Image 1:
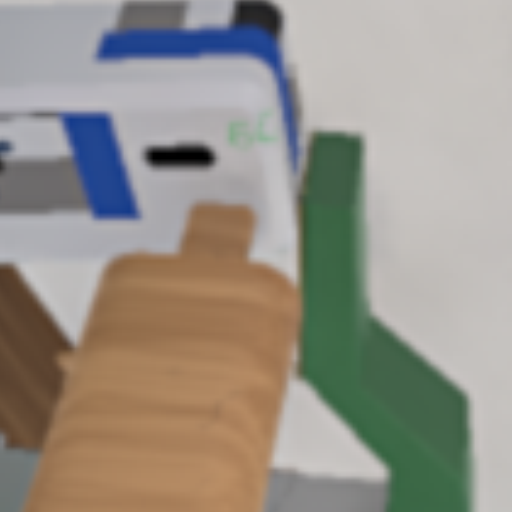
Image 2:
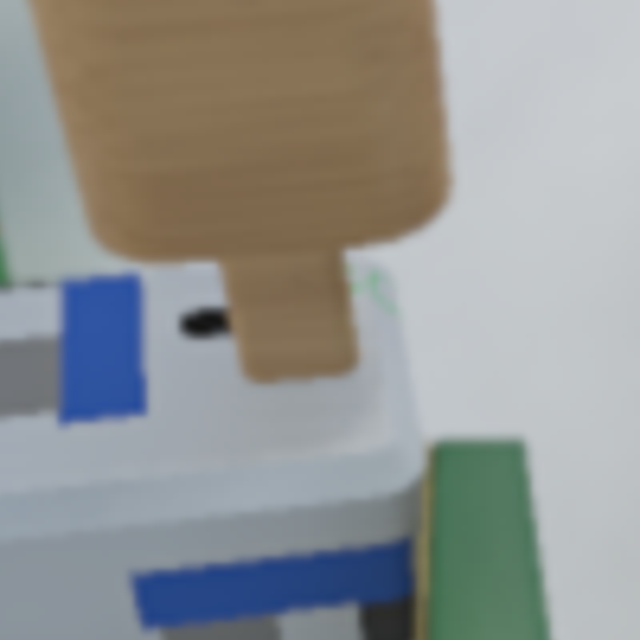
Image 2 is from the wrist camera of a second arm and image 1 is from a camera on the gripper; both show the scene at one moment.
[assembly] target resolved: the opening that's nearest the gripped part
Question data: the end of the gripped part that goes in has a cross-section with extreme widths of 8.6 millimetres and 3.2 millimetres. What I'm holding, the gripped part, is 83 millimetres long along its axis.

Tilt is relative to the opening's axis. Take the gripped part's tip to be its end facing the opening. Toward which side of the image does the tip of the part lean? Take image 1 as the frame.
Right
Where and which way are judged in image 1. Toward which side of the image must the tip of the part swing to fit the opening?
Left
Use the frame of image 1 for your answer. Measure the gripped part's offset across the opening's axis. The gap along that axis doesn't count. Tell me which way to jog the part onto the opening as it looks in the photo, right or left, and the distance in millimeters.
Left, 6.5 millimeters
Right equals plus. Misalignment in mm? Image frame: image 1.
6.5 mm
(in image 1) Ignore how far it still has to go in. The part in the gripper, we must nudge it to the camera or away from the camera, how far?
To the camera, 5.6 mm.
